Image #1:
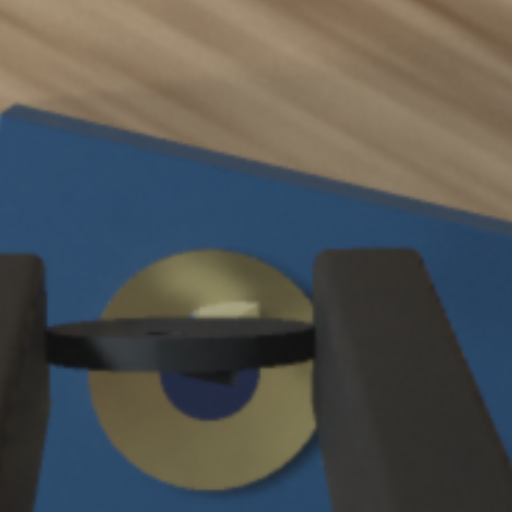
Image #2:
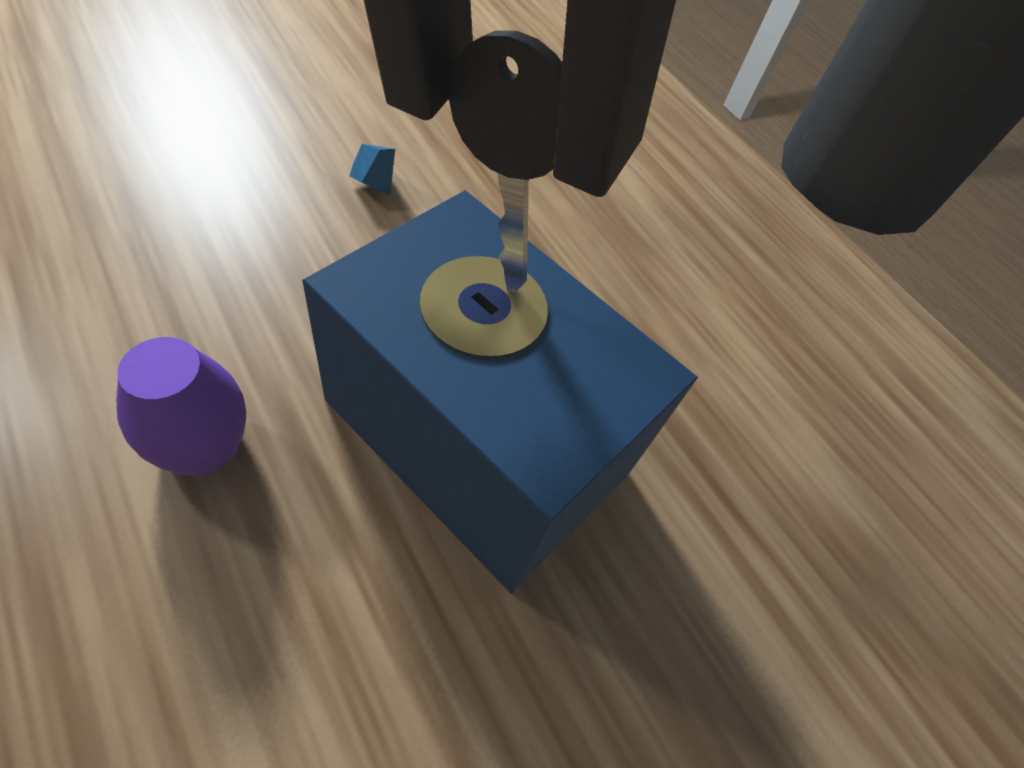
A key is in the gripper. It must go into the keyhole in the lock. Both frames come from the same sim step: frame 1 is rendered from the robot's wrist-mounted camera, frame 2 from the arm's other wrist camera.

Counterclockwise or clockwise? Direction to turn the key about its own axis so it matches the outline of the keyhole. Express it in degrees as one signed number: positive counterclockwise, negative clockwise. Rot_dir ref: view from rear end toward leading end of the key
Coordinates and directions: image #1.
-14.7
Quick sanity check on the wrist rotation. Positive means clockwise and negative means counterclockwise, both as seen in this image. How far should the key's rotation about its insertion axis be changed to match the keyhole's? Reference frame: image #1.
14.7°
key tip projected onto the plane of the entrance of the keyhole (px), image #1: [235, 310]
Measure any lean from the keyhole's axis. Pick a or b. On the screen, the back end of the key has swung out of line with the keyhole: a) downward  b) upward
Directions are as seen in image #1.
b
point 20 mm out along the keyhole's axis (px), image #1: [222, 403]
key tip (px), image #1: [236, 310]
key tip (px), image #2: [512, 289]
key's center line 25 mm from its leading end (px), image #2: [512, 194]
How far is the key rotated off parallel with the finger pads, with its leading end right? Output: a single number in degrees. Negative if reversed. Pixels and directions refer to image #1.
9.2
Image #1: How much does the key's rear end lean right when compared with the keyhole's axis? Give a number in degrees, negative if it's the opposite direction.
-12.3
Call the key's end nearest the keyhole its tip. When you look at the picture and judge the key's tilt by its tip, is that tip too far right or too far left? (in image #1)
The tip is too far right.
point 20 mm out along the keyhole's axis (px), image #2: [495, 240]
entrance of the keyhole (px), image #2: [484, 303]
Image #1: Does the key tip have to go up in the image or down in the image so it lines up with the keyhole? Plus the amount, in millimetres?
8 mm down
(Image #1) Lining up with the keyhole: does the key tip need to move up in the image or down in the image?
down
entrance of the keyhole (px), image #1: [209, 371]
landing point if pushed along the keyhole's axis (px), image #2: [512, 290]
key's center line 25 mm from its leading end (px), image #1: [206, 327]
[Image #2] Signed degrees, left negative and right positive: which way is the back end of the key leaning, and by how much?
-9.8°
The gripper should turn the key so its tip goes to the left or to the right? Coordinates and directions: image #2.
So the tip goes to the left.
